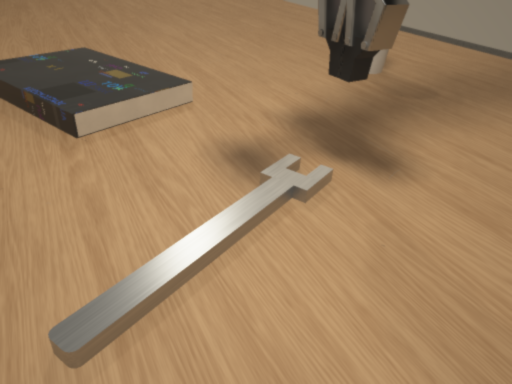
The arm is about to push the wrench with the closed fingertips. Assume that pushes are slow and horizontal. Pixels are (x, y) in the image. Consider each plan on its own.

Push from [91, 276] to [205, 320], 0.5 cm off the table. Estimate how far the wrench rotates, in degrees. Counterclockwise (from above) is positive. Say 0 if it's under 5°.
27

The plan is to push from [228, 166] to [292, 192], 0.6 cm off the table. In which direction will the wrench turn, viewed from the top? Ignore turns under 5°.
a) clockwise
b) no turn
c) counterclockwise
a

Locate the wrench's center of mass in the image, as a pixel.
[233, 223]

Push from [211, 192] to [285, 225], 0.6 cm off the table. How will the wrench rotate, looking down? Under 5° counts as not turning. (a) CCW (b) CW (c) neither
b

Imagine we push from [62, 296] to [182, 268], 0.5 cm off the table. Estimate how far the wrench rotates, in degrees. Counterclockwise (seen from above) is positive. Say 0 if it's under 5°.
15

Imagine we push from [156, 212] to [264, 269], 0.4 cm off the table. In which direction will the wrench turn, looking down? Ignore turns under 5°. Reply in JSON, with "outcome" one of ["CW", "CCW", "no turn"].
{"outcome": "CCW"}

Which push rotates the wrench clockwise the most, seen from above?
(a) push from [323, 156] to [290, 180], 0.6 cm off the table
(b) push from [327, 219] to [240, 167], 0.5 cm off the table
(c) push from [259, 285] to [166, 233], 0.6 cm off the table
(c)
